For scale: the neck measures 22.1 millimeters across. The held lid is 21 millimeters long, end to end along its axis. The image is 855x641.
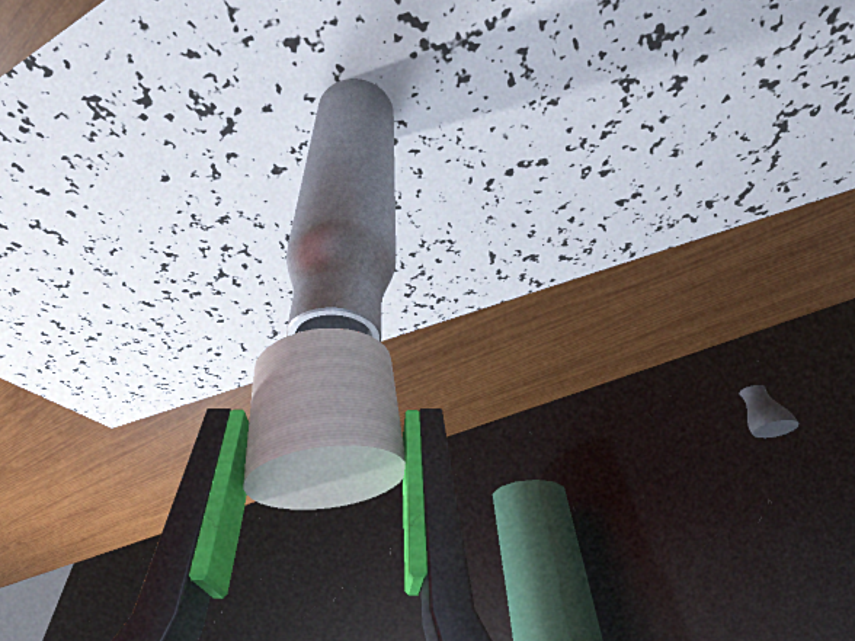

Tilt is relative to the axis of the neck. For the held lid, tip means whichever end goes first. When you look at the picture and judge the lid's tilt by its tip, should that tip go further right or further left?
The tip should go further right.
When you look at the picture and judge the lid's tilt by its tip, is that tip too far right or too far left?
The tip is too far left.
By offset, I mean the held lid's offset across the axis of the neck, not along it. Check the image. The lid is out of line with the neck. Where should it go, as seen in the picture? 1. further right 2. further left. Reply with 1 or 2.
1
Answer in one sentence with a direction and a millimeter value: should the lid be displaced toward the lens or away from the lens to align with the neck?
It should be displaced 9 mm away from the lens.
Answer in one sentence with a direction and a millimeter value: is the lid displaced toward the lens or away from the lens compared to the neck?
It is displaced 9 mm toward the lens.
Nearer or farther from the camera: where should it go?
farther
